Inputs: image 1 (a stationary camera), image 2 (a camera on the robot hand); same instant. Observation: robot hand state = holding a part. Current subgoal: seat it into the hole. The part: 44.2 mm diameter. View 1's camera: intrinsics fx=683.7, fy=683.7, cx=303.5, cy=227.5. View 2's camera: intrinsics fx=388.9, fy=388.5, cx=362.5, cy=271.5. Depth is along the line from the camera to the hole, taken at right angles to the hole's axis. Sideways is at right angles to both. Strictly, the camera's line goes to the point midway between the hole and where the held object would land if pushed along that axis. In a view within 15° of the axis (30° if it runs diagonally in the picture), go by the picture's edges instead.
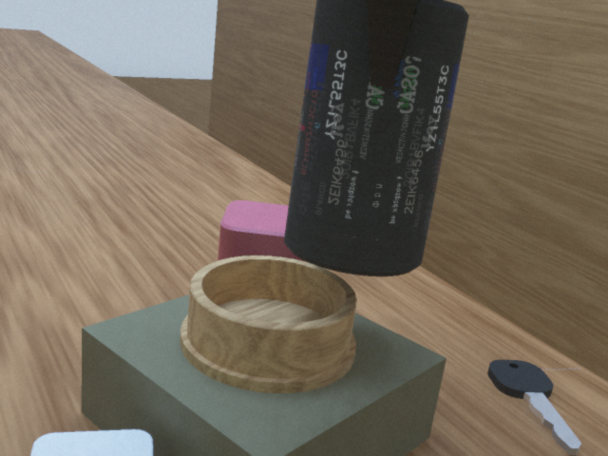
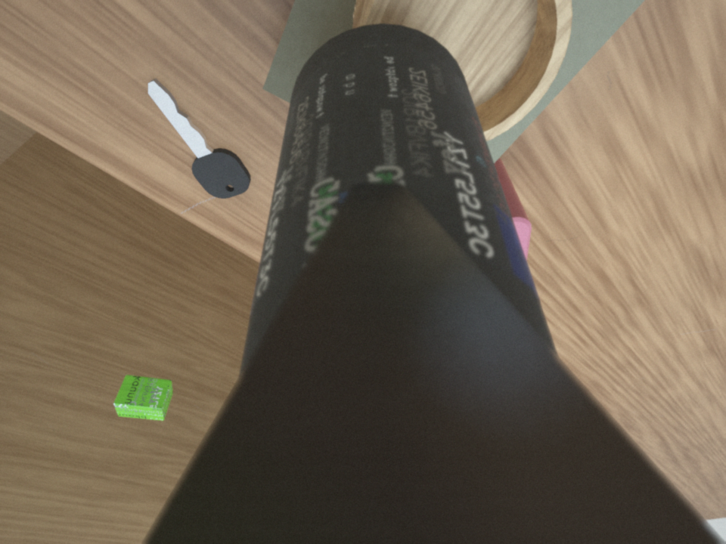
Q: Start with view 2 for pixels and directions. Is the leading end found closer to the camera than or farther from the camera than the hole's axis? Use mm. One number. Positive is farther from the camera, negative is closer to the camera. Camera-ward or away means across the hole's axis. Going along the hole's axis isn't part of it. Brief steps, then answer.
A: View 2: leading end at [379, 116], hole at [462, 57]
View 1: leading end at [351, 254], hole at [274, 288]
Let g be the gap along the axis, d the offset away from view 2's camera, and s the offset to the right in view 2
s ≈ -23.7 mm
In view 2 it looks 0.2 mm out along the axis: 0.39 g + 0.89 d + 0.24 s = 0.2
In view 1 it looks 13.2 mm out along the axis: 0.91 g + 0.42 d - 0.06 s = 13.2
Solving: g = 12.4 mm, d = 1.2 mm
So: 1.2
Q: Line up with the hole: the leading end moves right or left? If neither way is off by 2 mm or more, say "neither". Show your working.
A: Leading end at [379, 116], hole at [462, 57]
Gap along the axis ≈ 12.4 mm
Pushed straight in, it lands at [377, 95]
Its miss has a component of 92.6 px left
Scale that way ≈ 3.9 px/mm
Offset = 92.6 / 3.9 = 23.7 mm
So: Right
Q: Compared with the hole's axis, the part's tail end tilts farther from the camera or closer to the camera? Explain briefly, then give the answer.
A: If it were straight, the part would be seen about 26° from end-on
It's seen about 32° from end-on
Its tail end leans 32 - 26 = 6° farther from the camera, so its leading end points closer to the camera
So: Farther
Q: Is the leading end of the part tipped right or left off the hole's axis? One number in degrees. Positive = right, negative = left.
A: 2
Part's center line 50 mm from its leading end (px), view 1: [377, 97]
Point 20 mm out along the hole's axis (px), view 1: [281, 229]
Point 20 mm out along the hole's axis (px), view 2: [478, 90]
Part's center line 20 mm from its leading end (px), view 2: [382, 166]
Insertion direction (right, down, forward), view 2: [-0.01, -0.74, 0.67]
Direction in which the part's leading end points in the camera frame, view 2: [-0.01, -0.80, 0.60]
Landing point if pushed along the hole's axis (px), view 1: [346, 289]
